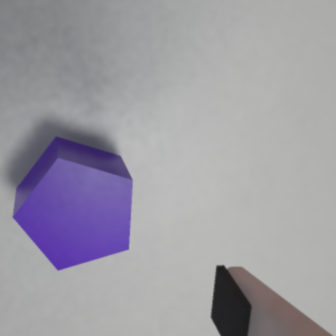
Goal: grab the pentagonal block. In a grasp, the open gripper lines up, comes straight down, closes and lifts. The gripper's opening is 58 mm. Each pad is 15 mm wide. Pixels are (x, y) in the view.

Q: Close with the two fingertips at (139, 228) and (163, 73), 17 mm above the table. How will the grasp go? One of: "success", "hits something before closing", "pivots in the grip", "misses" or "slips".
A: hits something before closing
